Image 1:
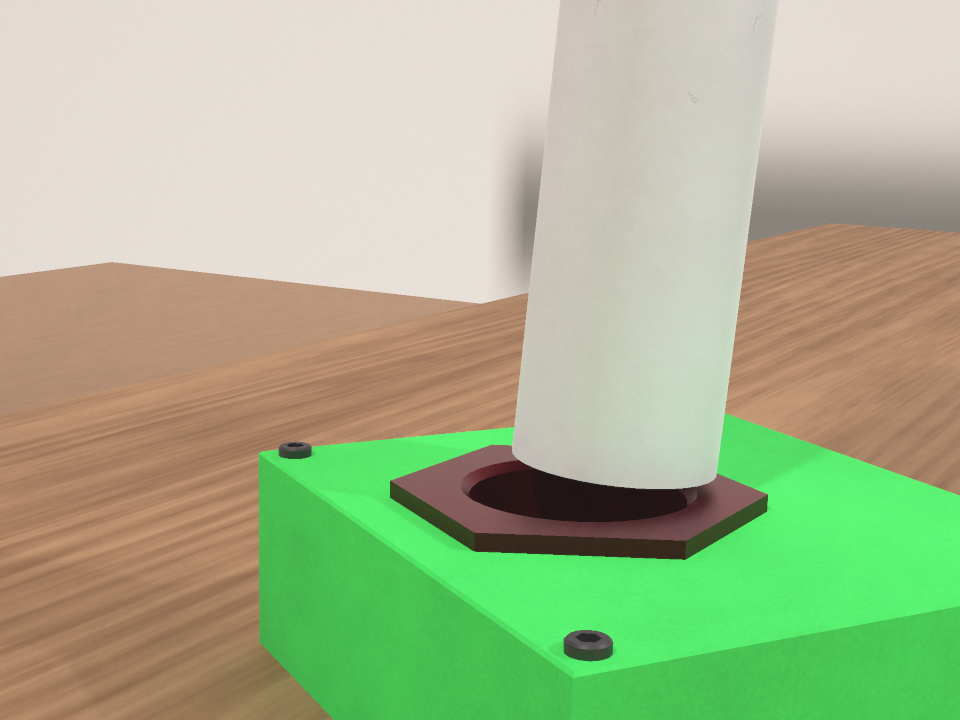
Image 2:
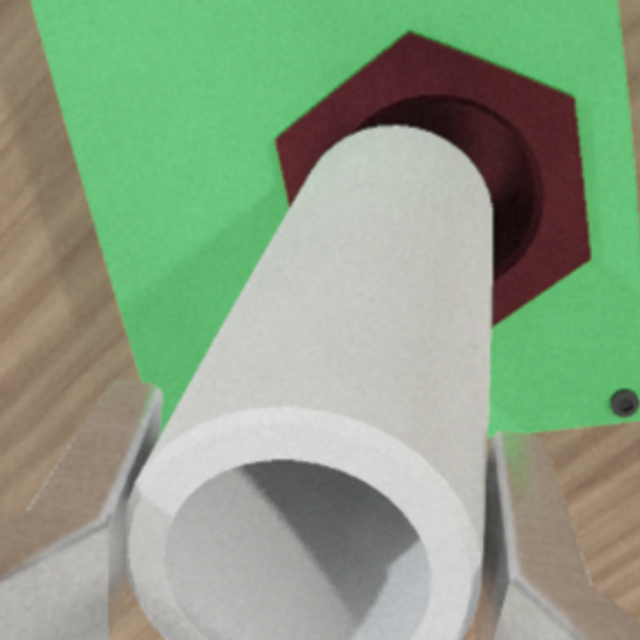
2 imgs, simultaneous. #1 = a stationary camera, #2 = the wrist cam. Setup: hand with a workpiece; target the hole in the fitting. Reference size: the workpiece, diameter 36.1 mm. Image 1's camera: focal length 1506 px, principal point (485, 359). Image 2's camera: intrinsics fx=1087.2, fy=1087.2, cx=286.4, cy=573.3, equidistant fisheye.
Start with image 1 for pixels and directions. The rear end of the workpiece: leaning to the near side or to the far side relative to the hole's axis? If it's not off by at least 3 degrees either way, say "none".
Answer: none

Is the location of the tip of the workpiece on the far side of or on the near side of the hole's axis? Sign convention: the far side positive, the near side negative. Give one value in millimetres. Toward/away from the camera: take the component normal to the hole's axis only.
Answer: 5.9

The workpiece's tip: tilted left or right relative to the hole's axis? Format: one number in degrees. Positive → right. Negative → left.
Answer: -4

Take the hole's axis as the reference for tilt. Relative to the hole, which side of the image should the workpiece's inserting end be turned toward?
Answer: Right

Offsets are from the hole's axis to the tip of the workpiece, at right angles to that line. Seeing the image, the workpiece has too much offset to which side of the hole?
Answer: The right

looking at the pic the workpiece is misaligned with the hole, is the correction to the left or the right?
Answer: to the left

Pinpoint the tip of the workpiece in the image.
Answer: (613, 461)

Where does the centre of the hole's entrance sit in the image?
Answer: (578, 487)

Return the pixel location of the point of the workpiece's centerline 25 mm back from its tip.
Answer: (630, 321)

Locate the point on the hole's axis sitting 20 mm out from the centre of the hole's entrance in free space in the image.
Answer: (582, 374)

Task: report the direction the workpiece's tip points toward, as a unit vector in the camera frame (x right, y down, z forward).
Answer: [-0.10, 0.98, 0.17]

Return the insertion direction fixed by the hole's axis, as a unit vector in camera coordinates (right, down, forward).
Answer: [-0.02, 0.98, 0.19]

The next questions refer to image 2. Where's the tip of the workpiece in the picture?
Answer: (396, 218)

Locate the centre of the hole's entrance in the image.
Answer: (437, 198)

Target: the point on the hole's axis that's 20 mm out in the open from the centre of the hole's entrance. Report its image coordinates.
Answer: (440, 231)

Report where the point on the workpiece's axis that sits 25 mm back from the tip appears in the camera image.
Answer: (383, 262)

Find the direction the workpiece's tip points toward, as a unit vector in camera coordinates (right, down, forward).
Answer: [0.17, -0.59, 0.79]

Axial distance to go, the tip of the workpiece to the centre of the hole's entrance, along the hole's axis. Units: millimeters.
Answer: 3.4 mm

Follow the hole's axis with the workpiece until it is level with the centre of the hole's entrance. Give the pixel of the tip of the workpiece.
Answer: (396, 212)

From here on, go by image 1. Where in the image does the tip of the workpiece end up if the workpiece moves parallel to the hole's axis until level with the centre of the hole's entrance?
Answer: (612, 480)
